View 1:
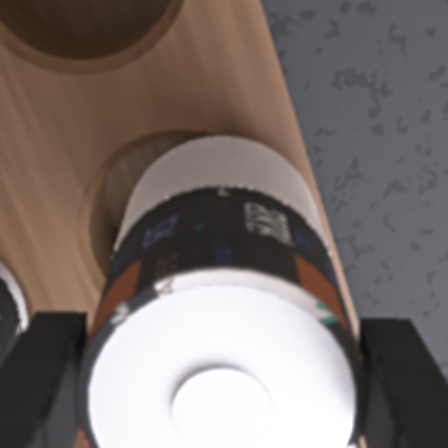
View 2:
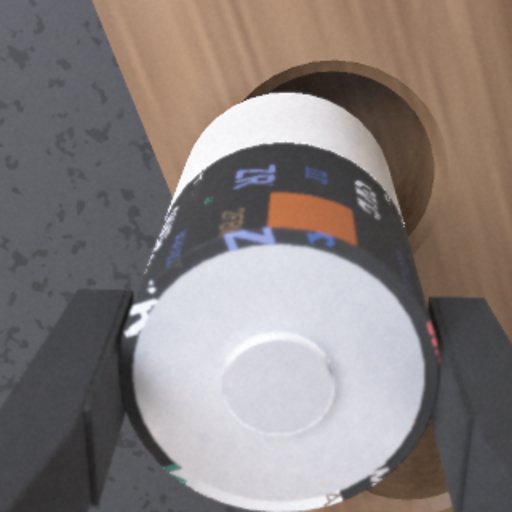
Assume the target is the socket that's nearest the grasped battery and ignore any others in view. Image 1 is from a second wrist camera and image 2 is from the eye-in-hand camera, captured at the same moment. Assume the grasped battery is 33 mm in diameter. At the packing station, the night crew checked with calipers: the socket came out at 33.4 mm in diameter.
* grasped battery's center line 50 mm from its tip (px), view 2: (280, 335)
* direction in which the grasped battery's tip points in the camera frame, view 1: [0.01, -0.46, 0.89]
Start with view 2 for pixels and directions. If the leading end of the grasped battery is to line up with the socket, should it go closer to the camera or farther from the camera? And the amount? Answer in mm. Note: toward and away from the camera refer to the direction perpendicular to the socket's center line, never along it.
closer, 1 mm
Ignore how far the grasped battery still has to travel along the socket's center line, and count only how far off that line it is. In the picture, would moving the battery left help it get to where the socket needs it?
No
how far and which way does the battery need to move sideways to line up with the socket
7 mm right
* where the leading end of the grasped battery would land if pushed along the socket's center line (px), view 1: (221, 226)
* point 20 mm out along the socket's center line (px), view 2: (335, 222)
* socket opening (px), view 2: (330, 180)
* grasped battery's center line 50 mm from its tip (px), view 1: (221, 364)
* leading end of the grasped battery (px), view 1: (221, 232)
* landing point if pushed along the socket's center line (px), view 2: (286, 191)
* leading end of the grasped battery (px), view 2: (286, 198)
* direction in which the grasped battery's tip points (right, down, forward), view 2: [0.03, -0.45, 0.89]
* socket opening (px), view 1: (182, 236)
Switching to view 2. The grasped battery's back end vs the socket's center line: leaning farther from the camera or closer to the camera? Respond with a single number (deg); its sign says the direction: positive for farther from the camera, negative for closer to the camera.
0
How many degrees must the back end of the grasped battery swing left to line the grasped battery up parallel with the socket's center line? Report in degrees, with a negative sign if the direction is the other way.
0
